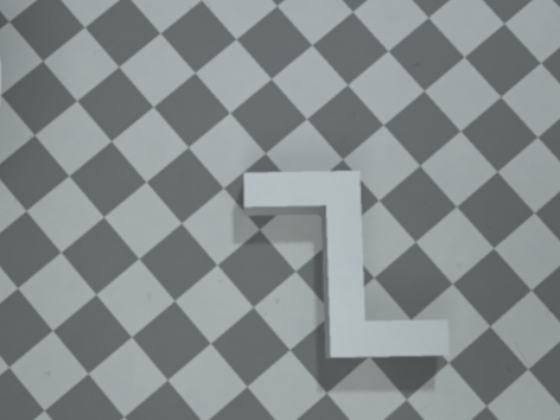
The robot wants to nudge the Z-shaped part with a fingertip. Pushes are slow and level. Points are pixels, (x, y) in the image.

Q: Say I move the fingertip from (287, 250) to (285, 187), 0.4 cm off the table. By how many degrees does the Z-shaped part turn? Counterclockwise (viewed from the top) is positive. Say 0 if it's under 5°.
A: -12
